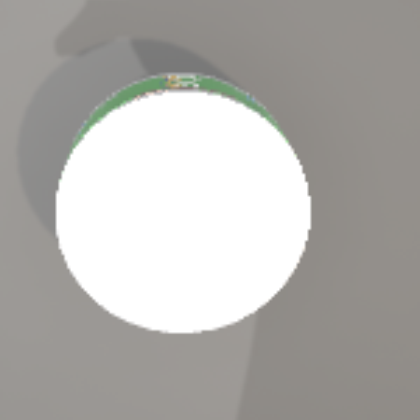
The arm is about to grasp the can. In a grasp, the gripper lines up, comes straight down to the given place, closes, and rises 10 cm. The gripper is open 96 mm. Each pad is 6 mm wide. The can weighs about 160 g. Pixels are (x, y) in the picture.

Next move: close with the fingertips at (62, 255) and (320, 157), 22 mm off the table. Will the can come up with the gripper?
Yes
